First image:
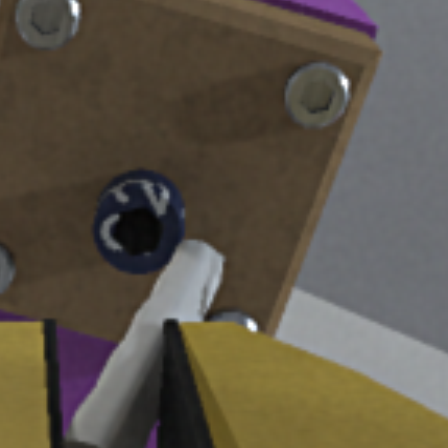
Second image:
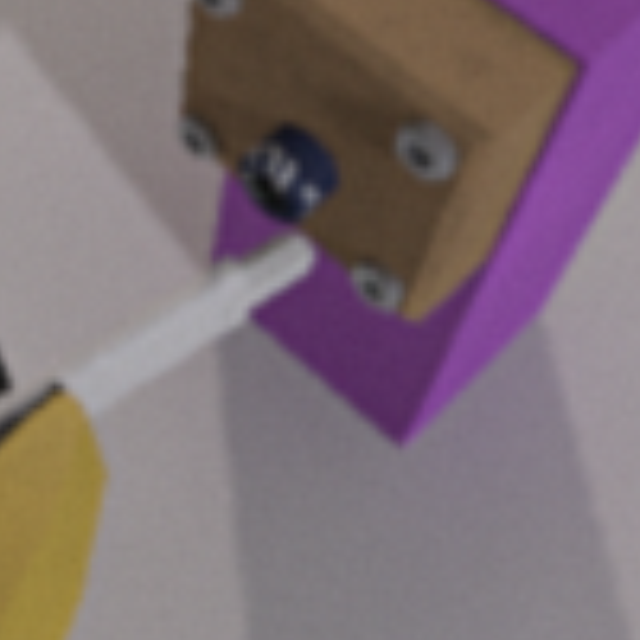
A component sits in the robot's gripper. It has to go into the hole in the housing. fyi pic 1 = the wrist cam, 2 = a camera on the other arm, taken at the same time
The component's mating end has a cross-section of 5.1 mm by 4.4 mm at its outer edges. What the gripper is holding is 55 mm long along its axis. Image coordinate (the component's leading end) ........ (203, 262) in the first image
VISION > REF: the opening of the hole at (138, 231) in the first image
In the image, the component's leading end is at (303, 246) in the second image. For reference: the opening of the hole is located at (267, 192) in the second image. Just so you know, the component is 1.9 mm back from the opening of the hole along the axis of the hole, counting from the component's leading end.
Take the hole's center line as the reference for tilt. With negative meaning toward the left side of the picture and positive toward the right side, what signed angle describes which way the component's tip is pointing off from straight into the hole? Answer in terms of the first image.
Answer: +10°

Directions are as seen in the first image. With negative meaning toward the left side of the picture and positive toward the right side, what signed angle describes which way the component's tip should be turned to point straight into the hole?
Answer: -10°

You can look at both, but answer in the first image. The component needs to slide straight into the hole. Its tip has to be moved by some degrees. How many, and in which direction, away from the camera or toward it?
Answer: 2 degrees, toward the camera.

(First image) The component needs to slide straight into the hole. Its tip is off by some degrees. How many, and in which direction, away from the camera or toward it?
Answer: 2 degrees, away from the camera.

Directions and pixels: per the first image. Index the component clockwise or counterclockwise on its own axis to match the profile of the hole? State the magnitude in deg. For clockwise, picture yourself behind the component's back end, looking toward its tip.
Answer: Clockwise, 10°

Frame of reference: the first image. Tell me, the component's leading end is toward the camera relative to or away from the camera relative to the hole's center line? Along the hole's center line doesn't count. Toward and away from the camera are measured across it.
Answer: Away
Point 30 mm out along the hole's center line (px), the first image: (127, 340)
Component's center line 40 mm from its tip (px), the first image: (124, 412)
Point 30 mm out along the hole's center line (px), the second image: (75, 360)
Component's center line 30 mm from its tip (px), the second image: (80, 386)
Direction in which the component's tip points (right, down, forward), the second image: [0.83, -0.51, 0.21]
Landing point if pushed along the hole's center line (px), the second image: (315, 235)
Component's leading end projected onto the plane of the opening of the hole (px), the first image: (202, 256)

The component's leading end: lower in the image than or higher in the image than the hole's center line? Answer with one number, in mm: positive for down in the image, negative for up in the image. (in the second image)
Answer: 7.2

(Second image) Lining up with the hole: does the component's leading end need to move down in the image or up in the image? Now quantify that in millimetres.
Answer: Up, 7.2 mm

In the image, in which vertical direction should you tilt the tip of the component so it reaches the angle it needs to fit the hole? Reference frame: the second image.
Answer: Up

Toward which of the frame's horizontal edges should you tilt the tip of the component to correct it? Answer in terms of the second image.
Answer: Toward the top edge
